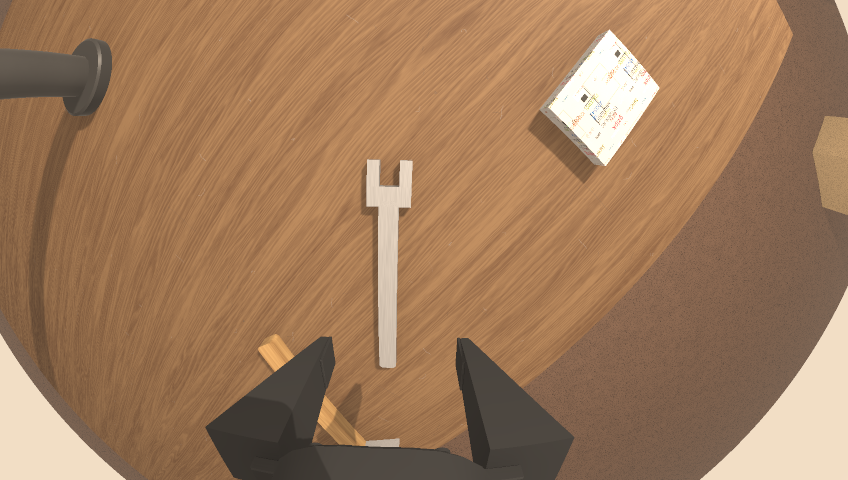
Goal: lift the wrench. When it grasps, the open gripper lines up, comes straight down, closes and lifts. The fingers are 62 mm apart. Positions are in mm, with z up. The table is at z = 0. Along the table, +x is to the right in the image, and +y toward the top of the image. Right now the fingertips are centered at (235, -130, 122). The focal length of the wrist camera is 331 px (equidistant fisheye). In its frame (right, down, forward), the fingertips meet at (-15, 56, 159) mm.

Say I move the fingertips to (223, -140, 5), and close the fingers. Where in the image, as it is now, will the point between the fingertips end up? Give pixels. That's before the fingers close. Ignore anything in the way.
(388, 279)

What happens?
It's held firmly, and lifts cleanly.

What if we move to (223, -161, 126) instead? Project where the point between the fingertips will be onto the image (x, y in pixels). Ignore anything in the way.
(374, 399)

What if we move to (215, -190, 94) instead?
(371, 397)

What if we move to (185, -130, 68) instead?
(323, 302)

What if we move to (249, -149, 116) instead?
(421, 371)
